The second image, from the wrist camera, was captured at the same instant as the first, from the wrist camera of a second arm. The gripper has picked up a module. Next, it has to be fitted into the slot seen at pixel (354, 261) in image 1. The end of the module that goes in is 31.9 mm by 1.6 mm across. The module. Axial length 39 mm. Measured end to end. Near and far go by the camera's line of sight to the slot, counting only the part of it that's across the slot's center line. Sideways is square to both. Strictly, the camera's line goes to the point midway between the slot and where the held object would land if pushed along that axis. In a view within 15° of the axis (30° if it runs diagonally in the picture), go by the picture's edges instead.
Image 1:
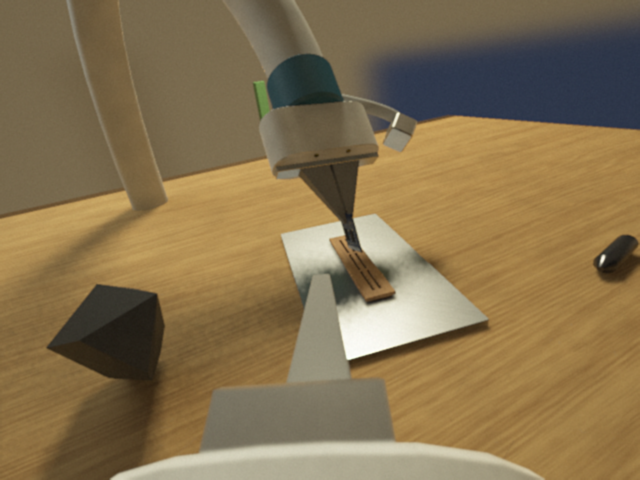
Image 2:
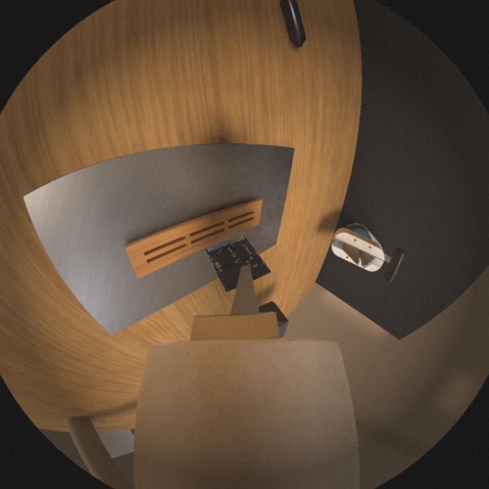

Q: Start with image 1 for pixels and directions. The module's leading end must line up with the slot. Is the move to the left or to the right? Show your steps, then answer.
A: Leading end at (355, 250), slot at (354, 261)
Gap along the axis ≈ 15.9 mm
Pushed straight in, it lands at (356, 263)
Its miss has a component of 1.6 px to the right
Scale that way ≈ 0.97 px/mm
Offset = 1.6 / 0.97 = 1.6 mm
Answer: Left

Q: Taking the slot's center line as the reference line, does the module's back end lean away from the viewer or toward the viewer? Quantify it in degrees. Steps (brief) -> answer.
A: If it were straight, the module would be seen about 60° from end-on
It's seen about 74° from end-on
Its back end leans 74 - 60 = 14° away from the viewer, so its leading end points toward the viewer
Answer: Away, 14 degrees

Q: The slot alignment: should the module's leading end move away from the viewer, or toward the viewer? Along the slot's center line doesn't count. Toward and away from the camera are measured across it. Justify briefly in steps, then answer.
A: Image 1: leading end at (355, 250), slot at (354, 261)
Image 2: leading end at (225, 242), slot at (208, 235)
Let g be the gap along the axis, d the offset away from image 1's camera, and s the offset to the right in image 1
s ≈ 1.7 mm
In image 1 it looks 11.5 mm out along the axis: 0.85 g + 0.52 d = 11.5
In image 2 it looks 12.8 mm out along the axis: 0.71 g - 0.58 d - 0.4 s = 12.8
Solving: g = 15.9 mm, d = -3.8 mm
Answer: Away

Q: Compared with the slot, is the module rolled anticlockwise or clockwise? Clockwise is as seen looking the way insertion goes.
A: Anticlockwise
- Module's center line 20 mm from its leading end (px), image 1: (349, 231)
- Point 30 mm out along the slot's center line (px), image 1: (352, 235)
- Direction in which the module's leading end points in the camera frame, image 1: [0.29, 0.93, 0.23]
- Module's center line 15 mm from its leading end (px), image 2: (233, 255)
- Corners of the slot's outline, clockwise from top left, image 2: (191, 241), (225, 227), (224, 230), (191, 244)
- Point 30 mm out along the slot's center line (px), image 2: (232, 254)
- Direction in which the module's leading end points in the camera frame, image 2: [-0.46, -0.64, 0.62]
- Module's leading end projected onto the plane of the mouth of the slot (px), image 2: (213, 233)

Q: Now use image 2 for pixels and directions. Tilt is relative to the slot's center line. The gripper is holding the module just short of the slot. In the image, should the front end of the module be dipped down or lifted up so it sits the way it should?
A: down

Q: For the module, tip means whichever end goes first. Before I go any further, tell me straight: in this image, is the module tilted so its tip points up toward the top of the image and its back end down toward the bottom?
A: Yes

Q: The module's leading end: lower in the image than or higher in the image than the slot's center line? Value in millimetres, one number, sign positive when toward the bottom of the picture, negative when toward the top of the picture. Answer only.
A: -3.5
